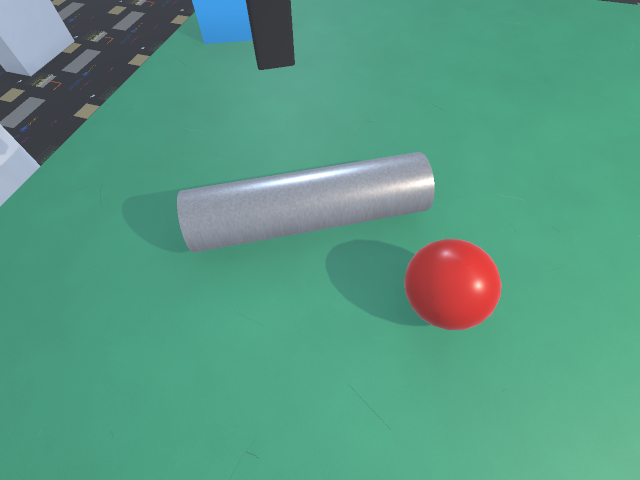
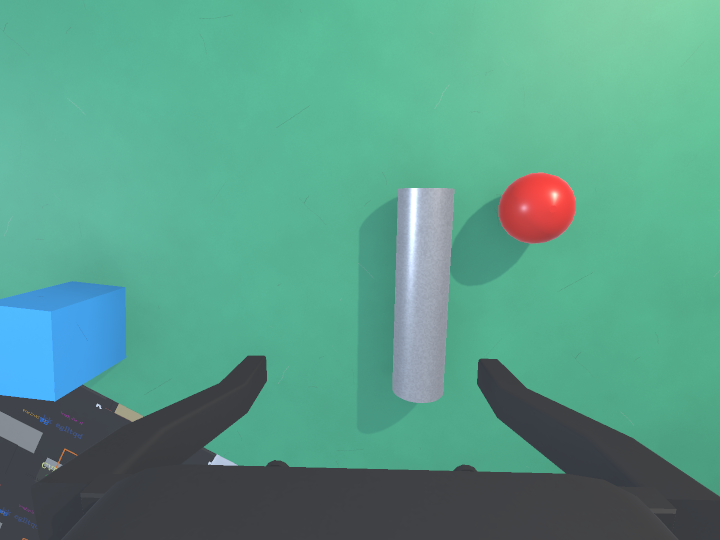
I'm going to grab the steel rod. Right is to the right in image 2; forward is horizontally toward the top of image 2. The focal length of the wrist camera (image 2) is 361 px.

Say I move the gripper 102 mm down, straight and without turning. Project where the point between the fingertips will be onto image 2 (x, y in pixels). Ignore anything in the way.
[371, 303]

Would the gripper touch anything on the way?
Yes.

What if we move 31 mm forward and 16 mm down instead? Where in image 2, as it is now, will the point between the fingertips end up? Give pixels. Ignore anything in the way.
[371, 286]

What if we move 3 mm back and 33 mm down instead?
[371, 346]

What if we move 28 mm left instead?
[300, 369]

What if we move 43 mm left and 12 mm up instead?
[255, 383]

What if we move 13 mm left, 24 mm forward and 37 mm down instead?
[344, 290]

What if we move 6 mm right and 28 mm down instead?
[383, 344]

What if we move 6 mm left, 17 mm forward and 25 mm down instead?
[358, 311]
